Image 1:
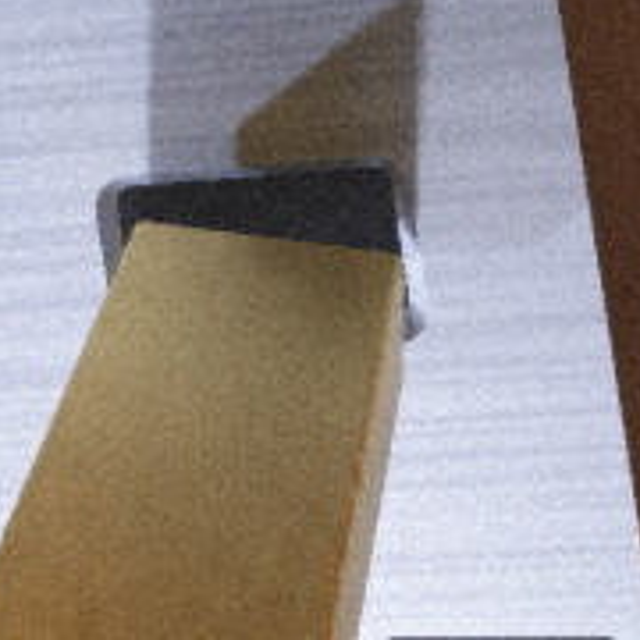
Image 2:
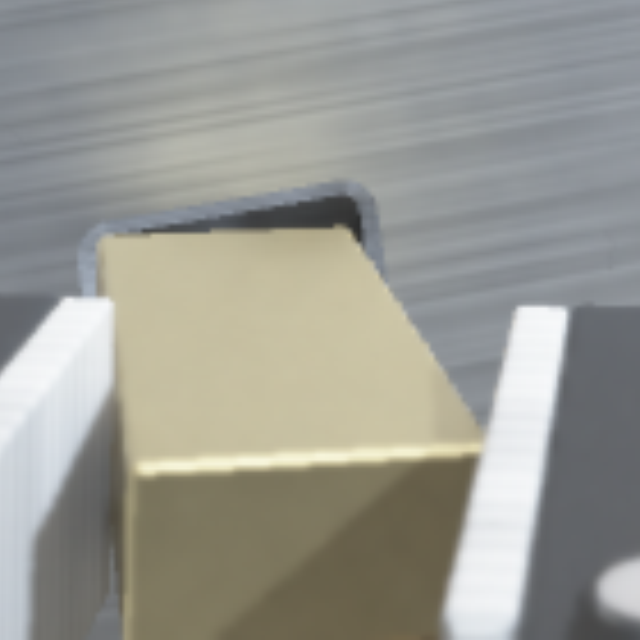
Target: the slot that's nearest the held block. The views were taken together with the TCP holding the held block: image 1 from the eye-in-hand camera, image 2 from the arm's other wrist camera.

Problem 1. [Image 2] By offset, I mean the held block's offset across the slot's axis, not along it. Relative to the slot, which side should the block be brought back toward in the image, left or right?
Right
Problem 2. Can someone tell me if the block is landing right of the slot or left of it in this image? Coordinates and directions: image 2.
It's landing left of it.
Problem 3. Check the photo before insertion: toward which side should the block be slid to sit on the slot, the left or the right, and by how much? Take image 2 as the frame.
The right, 1 mm
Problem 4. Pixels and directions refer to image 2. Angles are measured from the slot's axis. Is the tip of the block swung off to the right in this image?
No.
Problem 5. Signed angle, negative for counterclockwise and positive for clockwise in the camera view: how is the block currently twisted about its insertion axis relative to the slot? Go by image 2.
9°
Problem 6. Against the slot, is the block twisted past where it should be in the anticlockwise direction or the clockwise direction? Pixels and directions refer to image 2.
clockwise
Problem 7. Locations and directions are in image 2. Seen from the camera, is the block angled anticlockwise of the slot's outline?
No
